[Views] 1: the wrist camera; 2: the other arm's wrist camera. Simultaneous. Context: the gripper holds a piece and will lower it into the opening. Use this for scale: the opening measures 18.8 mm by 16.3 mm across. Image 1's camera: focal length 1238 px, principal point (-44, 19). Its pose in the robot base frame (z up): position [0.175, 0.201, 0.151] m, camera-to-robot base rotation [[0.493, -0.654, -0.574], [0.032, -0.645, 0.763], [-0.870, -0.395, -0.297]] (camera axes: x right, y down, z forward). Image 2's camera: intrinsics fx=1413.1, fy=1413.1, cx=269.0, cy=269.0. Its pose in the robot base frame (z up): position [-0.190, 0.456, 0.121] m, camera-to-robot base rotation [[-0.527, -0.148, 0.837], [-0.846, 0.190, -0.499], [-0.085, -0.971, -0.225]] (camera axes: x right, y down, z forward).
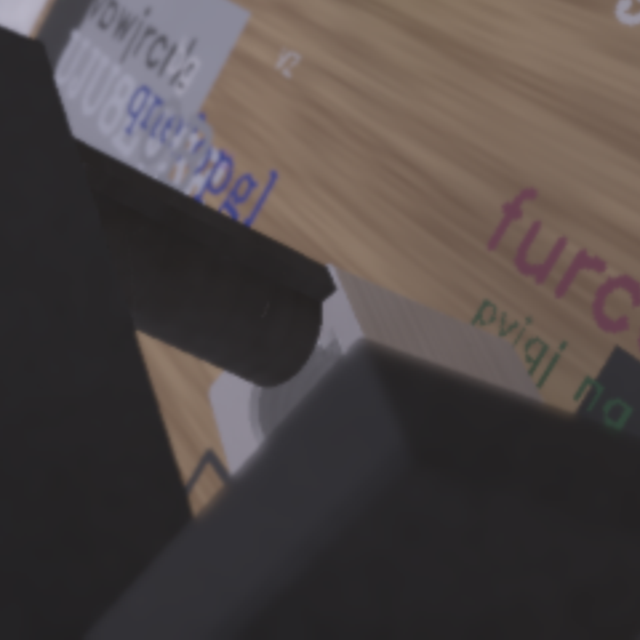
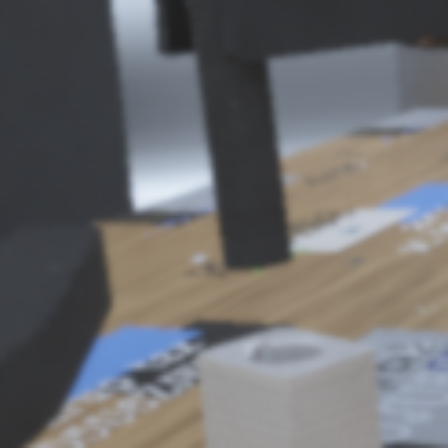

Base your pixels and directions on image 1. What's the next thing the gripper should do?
Swing the piece's tail end 3 degrees down in the image and 2 degrees away from the camera, pivoting on its tip. Shift the piece 7.6 mm down in the image and 15.0 mm away from the camera. Then slide it straight in.
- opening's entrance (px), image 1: (290, 393)
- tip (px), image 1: (278, 328)
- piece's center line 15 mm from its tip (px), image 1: (189, 285)
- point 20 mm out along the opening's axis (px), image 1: (176, 350)
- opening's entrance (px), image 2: (285, 350)
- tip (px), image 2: (258, 263)
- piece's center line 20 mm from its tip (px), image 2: (247, 175)
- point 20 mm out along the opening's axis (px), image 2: (277, 261)
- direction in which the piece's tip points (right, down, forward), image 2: [0.13, 0.98, 0.17]
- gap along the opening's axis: 16.1 mm
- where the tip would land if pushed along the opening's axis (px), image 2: (264, 332)
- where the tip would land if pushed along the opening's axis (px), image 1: (374, 367)
